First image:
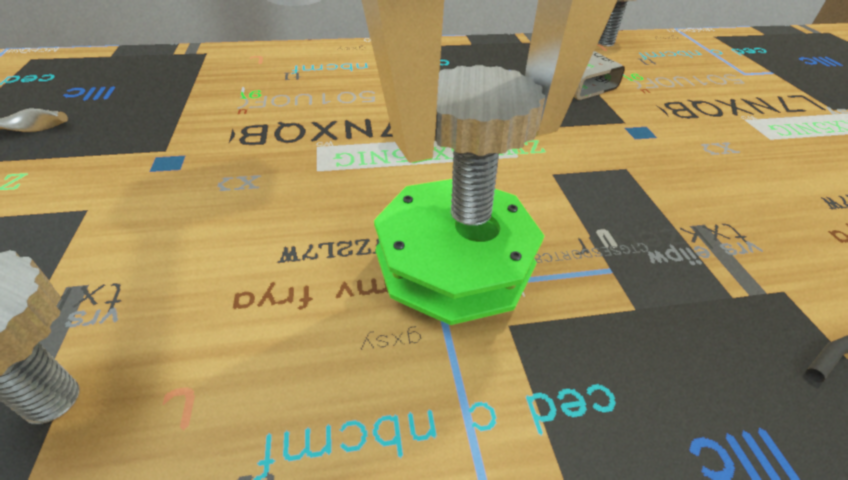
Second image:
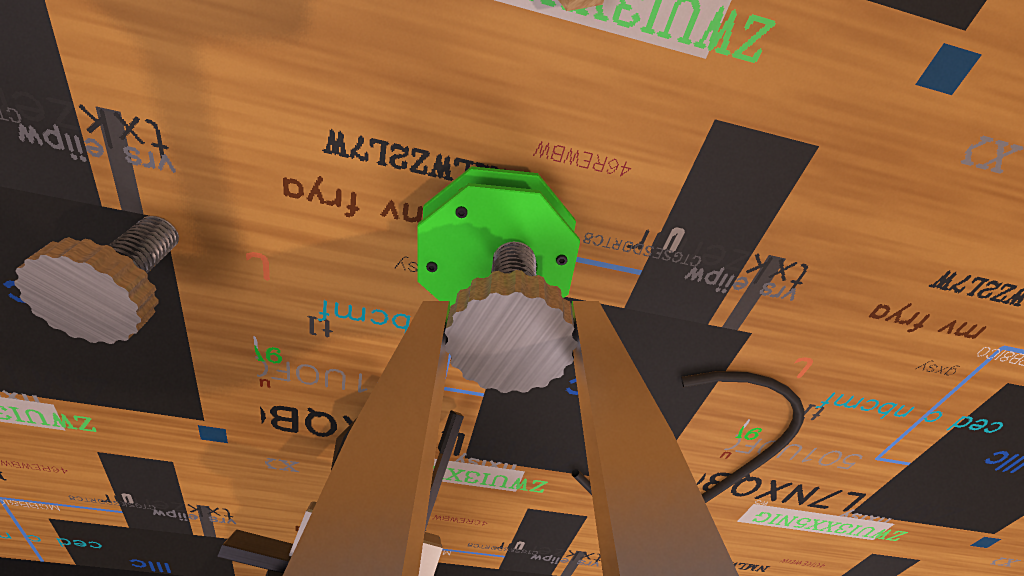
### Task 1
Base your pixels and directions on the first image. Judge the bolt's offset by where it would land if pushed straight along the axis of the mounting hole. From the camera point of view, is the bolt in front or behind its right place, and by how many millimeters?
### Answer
Behind, 4 mm

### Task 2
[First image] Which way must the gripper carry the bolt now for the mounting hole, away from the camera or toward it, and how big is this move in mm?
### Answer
Toward the camera, 4 mm.

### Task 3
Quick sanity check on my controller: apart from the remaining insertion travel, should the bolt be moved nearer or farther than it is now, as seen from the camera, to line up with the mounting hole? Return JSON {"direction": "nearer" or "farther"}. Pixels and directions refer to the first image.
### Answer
{"direction": "nearer"}

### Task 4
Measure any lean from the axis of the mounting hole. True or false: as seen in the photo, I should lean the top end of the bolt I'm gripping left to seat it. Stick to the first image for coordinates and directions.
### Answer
False

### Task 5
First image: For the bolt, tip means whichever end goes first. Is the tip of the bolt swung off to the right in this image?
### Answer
Yes.

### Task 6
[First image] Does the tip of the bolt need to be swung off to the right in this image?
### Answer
No.

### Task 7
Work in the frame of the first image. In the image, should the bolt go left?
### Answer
No

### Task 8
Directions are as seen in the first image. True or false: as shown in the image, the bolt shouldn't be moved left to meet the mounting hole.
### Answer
True

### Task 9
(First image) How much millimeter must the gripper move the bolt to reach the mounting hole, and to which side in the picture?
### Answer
3 mm to the right
